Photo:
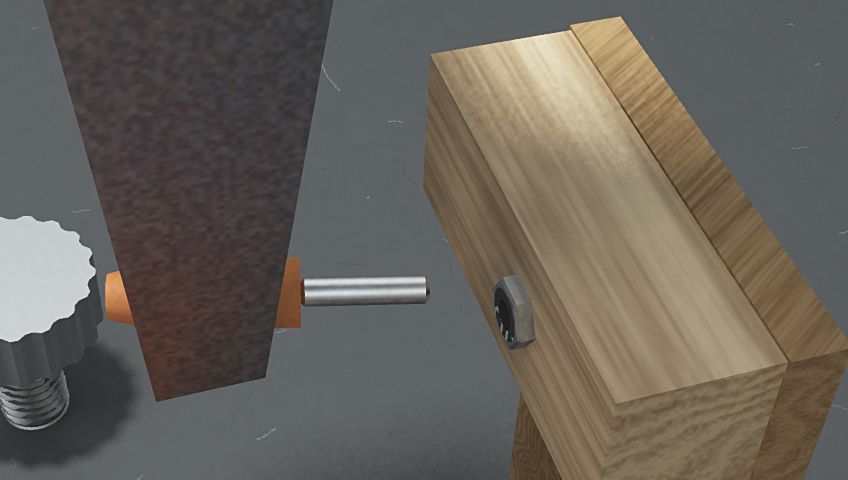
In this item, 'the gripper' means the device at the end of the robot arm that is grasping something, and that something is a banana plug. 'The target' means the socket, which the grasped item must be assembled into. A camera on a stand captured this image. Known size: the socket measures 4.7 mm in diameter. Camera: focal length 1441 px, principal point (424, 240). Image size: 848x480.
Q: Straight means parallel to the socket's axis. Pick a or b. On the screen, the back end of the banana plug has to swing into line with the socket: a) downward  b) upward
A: a
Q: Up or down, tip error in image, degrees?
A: Down 11°
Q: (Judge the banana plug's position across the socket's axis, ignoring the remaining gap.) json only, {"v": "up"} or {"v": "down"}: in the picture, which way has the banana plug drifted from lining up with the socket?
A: {"v": "up"}
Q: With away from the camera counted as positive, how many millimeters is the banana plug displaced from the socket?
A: 1.2 mm
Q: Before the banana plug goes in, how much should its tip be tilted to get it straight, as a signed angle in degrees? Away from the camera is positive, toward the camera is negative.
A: +8°
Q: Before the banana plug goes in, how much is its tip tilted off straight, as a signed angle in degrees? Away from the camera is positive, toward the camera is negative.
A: -8°
